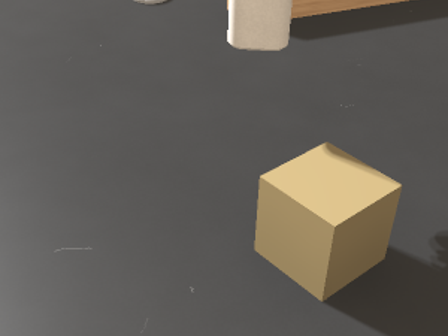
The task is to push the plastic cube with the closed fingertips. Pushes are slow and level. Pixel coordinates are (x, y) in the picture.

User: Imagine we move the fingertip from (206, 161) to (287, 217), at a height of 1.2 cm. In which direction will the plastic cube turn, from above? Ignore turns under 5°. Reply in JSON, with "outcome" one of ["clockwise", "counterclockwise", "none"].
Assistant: {"outcome": "counterclockwise"}
